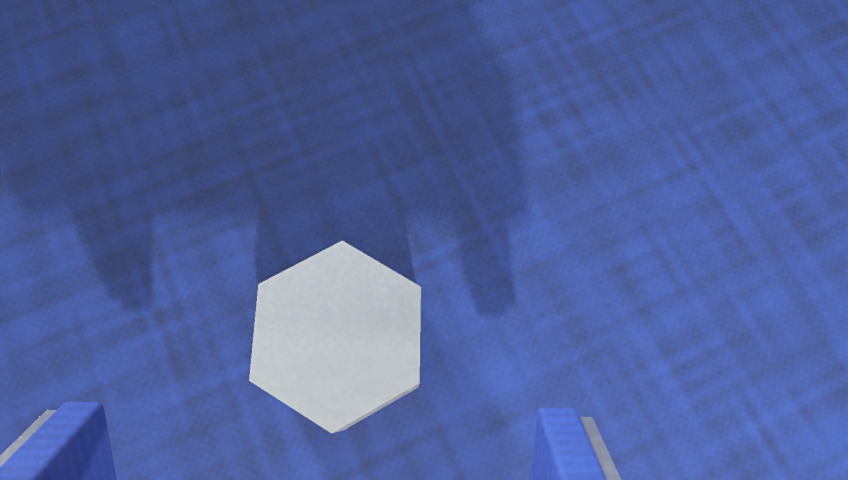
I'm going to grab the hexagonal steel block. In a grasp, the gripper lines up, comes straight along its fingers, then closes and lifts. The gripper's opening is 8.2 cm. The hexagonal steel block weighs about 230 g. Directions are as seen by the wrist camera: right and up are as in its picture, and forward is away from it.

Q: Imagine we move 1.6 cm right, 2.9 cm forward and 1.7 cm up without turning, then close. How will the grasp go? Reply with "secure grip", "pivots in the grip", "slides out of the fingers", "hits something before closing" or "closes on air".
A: secure grip

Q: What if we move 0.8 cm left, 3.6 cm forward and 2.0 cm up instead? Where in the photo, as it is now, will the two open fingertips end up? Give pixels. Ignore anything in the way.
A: (155, 318) and (475, 323)

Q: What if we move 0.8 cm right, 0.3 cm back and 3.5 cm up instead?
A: (143, 266) and (576, 273)

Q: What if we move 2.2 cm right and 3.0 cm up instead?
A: (223, 289) and (643, 296)
